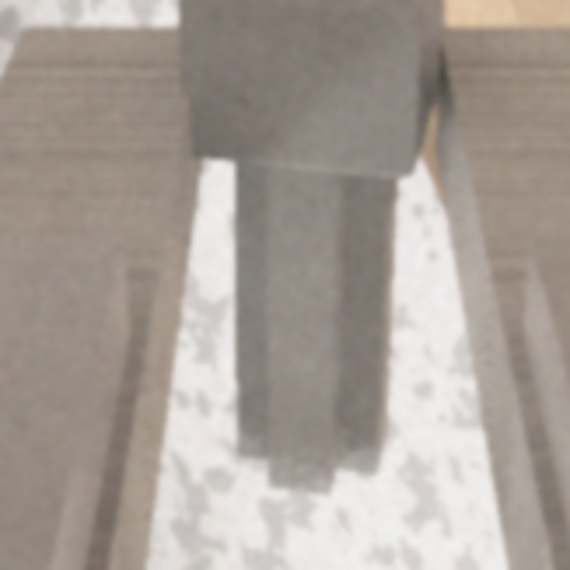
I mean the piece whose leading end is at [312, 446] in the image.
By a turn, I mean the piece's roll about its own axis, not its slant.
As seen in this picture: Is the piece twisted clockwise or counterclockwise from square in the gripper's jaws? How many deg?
clockwise, 11°
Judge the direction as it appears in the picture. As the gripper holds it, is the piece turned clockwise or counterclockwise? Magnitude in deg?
clockwise, 11°
